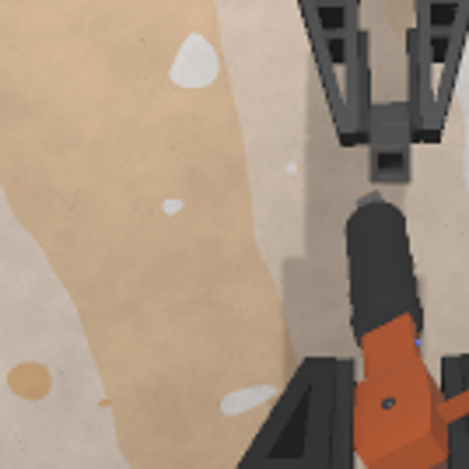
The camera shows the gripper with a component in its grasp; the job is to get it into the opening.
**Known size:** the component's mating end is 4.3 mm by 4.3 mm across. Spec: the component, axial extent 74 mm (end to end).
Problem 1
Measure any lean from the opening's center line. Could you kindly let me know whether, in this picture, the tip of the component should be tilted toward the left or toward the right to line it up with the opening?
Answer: The tip should be tilted toward the right.
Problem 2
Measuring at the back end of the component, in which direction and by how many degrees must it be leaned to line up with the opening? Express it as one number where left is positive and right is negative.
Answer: +3°
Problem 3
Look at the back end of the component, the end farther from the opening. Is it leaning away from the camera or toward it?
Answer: Toward it
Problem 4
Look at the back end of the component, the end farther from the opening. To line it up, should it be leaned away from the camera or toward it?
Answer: Away
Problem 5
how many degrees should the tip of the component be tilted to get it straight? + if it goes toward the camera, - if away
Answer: +4°
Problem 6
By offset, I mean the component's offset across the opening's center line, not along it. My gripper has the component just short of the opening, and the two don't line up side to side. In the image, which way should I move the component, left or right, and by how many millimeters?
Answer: Right, 3.3 mm
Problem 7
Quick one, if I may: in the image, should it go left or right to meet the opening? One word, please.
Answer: right
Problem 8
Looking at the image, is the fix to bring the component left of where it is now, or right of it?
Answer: The fix is to bring it right.
